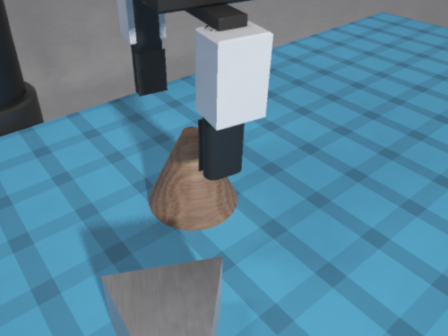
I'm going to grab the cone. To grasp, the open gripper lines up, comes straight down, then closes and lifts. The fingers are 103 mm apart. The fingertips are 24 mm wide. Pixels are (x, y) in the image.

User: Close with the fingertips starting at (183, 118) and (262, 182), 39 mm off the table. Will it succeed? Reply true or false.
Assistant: false
